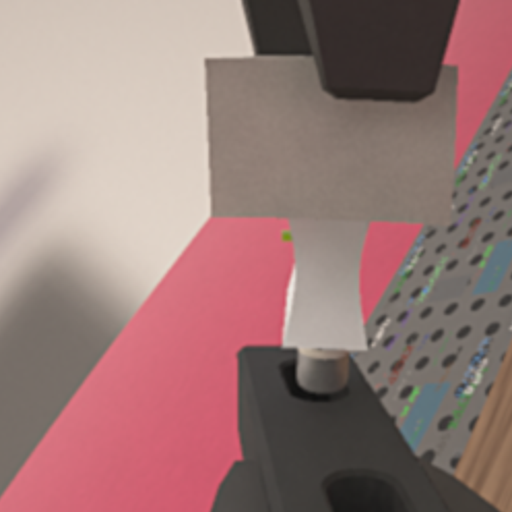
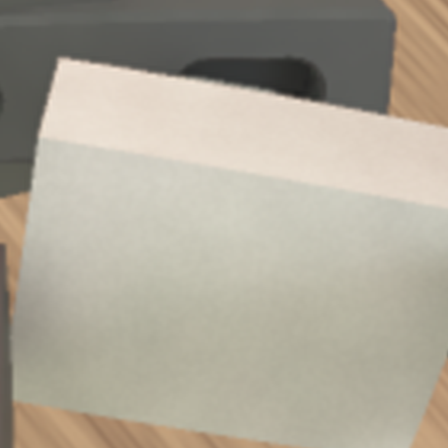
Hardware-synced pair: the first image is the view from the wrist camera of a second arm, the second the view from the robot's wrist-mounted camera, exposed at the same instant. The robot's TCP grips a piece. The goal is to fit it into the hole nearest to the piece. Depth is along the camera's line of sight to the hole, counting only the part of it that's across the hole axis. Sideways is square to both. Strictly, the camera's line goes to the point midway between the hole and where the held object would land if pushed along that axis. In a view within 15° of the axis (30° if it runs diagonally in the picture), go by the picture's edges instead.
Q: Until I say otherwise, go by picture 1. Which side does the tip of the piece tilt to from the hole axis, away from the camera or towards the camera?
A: away

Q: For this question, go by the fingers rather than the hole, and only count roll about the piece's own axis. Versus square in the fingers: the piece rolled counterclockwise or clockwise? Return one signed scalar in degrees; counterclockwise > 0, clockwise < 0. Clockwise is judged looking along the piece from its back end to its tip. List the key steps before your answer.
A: Across its tip, its midline runs from x=299, y=367 to x=344, y=369
Square in the fingers, that would run from x=299, y=369 to x=344, y=367
So it's rolled about 10° clockwise
Final answer: -10

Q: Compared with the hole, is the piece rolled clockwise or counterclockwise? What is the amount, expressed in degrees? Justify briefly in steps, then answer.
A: Across its tip, its midline runs from x=299, y=367 to x=344, y=369
Matched to the hole, that would run from x=299, y=369 to x=344, y=367
So it's rolled about 10° clockwise
Final answer: 10° clockwise

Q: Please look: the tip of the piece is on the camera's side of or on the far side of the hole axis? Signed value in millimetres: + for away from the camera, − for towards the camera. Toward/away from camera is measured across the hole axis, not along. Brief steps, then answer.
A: Picture 1: tip at x=321, y=368, hole at x=312, y=378
Picture 2: tip at x=223, y=108, hole at x=249, y=93
Let g be the gap along the axis, d the offset away from picture 1's camera, and s the offset to the right in picture 1
s ≈ 2.1 mm
In picture 1 it looks 2.3 mm out along the axis: 0.94 g + 0.34 d = 2.3
In picture 2 it looks -5.4 mm across the axis (right is positive): 0.84 d - 0.54 s = -5.4
Solving: g = 4.3 mm, d = -5.1 mm
Final answer: -5.1
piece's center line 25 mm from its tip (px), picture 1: x=325, y=260
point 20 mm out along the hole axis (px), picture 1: x=314, y=294
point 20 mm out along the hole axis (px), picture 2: x=267, y=138
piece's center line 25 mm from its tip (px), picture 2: x=229, y=169
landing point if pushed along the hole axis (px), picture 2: x=220, y=99
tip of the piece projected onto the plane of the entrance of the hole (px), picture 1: x=321, y=386
